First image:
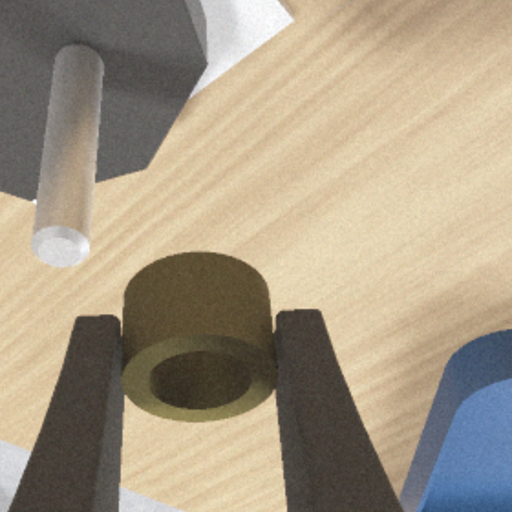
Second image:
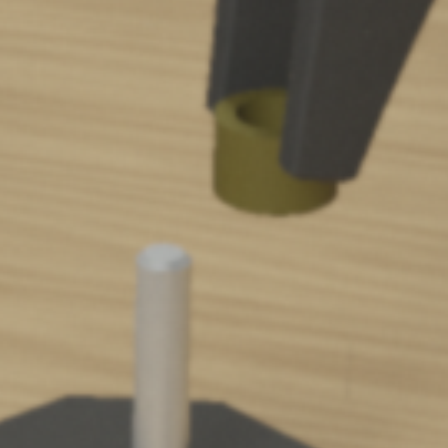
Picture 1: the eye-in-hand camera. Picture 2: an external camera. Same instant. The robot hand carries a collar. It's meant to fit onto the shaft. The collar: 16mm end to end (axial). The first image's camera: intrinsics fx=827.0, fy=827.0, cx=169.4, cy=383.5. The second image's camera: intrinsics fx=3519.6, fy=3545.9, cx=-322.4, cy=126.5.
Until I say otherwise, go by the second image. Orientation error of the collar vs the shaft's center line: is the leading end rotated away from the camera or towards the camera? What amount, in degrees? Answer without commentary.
away, 1°
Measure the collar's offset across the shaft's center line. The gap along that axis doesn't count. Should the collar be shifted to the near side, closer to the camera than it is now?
No
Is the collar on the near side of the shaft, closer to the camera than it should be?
Yes
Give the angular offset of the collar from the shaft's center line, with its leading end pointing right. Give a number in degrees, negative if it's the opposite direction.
0
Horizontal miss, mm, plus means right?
20.7 mm
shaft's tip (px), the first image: x=59, y=253
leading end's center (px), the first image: x=196, y=300
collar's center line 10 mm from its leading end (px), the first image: x=198, y=351
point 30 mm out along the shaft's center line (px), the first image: x=46, y=386
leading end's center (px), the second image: x=275, y=190
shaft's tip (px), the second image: x=164, y=252
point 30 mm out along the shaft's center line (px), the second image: x=166, y=109
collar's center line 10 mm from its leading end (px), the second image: x=276, y=141
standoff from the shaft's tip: 21.2 mm
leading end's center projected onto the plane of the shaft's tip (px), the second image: x=272, y=294
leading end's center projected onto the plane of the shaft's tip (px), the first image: x=194, y=206
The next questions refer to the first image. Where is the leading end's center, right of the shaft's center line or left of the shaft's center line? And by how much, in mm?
right, 23.7 mm
